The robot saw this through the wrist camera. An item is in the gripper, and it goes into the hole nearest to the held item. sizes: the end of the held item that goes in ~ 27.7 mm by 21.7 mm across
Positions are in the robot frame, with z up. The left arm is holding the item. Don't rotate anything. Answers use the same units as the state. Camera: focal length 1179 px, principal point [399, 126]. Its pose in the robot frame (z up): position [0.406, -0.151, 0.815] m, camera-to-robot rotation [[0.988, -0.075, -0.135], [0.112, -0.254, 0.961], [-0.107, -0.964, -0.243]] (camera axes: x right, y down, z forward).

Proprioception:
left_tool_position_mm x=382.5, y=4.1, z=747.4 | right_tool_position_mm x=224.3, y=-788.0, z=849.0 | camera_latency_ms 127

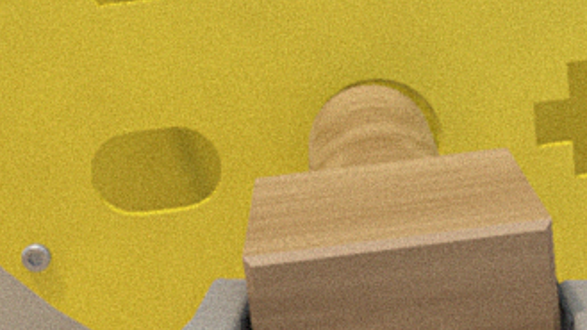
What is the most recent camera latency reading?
127 ms
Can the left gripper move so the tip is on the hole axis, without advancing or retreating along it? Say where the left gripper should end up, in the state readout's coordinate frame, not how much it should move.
x=384.2, y=4.4, z=744.9
